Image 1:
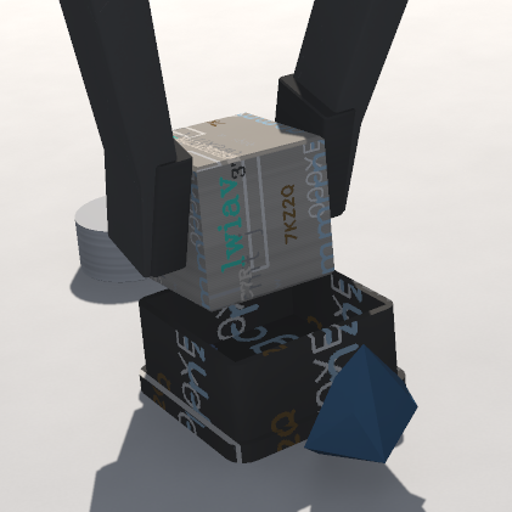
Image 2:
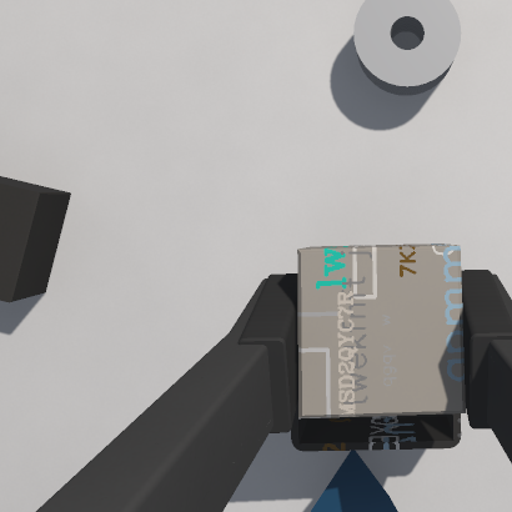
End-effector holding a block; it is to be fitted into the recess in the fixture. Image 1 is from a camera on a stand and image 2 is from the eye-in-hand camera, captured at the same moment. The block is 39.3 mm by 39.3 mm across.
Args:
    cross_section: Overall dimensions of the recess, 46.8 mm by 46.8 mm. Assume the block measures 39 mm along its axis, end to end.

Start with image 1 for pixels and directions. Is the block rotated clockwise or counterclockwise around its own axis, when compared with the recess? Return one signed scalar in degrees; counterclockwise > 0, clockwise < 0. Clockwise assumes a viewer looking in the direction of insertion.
0

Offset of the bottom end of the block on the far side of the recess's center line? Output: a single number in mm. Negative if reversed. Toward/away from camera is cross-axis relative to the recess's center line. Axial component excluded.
15.0

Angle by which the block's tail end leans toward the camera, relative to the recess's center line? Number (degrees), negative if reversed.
-4

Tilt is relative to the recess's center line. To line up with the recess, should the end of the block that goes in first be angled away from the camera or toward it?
away
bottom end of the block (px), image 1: [235, 274]
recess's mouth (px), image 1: [263, 302]
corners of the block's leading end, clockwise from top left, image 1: [144, 275], [257, 241], [330, 274], [211, 312]
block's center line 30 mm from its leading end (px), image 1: [226, 170]
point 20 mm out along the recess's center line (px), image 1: [257, 233]
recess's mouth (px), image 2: [374, 363]
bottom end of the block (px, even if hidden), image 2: [378, 310]
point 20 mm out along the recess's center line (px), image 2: [372, 384]
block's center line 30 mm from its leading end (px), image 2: [380, 325]
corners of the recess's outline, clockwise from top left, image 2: [296, 287], [449, 284], [453, 440], [298, 443]
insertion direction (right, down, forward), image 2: [0.00, 0.04, 1.00]
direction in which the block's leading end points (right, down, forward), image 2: [-0.03, 0.10, 0.99]
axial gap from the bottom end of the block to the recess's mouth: 2.0 mm
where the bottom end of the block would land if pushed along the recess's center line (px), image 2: [378, 309]
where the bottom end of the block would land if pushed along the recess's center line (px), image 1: [236, 281]
